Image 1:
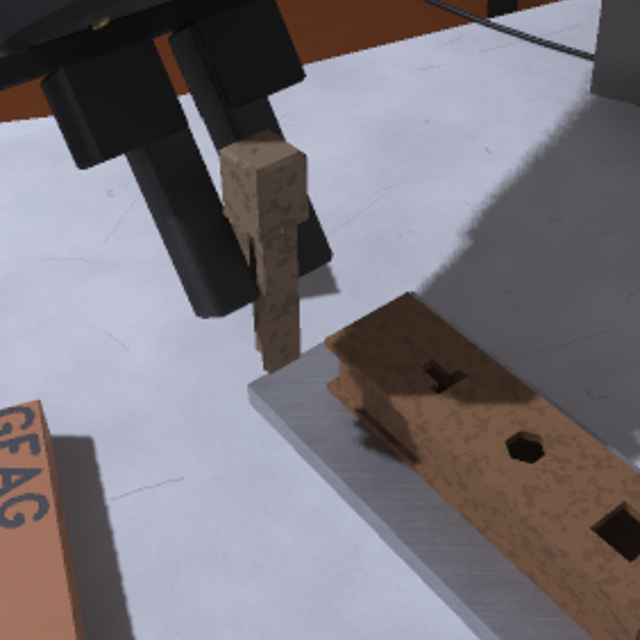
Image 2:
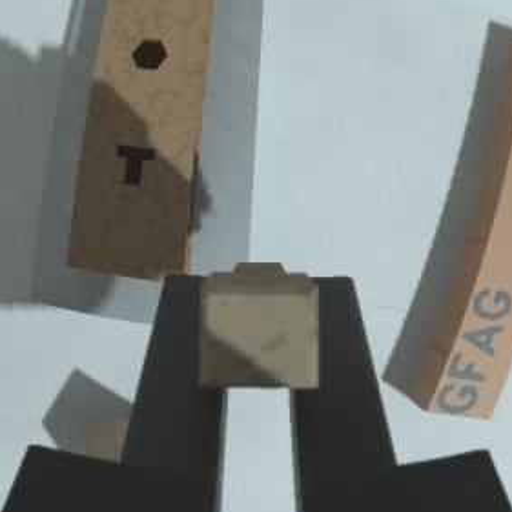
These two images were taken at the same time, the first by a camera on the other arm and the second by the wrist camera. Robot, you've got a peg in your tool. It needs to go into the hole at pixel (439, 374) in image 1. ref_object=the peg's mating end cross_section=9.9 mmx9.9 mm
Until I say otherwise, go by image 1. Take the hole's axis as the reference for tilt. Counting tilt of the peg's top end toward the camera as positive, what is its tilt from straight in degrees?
-2°

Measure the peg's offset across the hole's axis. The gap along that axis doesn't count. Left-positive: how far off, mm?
42.4 mm

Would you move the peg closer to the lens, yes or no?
Yes

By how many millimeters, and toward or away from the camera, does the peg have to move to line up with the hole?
1.2 mm toward the camera.

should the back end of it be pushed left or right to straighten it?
left

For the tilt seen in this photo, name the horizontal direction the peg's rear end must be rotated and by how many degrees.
Left, 2°
